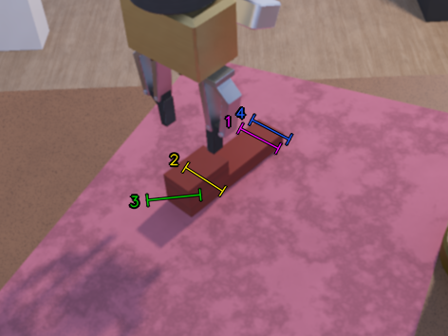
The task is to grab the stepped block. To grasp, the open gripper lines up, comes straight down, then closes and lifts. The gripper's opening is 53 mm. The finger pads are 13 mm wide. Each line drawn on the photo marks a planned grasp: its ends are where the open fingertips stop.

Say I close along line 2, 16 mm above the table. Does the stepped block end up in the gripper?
Yes
